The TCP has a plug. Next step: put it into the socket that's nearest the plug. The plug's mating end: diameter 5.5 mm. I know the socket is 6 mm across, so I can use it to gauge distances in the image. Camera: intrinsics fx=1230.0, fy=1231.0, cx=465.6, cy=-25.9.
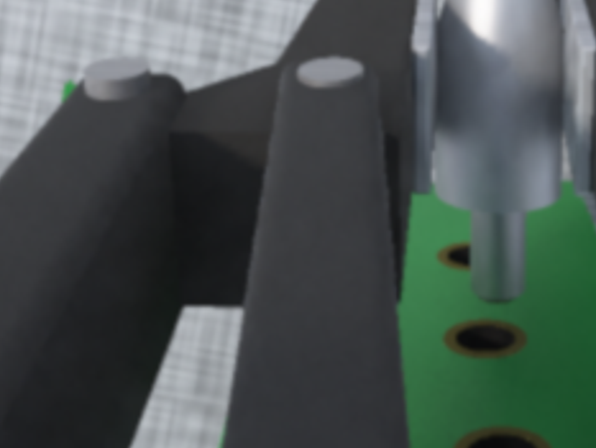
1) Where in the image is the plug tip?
[497, 295]
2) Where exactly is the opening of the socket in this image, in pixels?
[485, 338]
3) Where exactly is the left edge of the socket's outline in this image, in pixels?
[454, 338]
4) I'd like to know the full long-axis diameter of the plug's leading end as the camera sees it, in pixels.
38 px
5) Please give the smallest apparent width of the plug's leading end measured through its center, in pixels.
16 px
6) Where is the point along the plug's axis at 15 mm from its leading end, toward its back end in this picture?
[498, 150]
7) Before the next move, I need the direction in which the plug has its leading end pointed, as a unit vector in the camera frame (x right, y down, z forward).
[0.00, 0.98, 0.17]
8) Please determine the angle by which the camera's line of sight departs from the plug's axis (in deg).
65°
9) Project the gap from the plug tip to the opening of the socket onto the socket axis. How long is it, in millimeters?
3.4 mm
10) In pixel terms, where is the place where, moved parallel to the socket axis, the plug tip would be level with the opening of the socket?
[497, 327]
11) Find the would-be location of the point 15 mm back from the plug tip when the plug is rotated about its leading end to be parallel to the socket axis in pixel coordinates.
[498, 151]
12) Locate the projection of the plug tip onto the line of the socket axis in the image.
[485, 306]
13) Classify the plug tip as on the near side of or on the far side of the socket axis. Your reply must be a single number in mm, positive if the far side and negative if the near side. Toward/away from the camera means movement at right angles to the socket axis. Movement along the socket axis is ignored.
2.5
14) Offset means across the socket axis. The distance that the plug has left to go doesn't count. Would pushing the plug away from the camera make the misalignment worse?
Yes
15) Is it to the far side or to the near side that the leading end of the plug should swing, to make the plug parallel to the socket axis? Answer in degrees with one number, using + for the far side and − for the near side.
0
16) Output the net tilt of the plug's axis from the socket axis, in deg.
0°
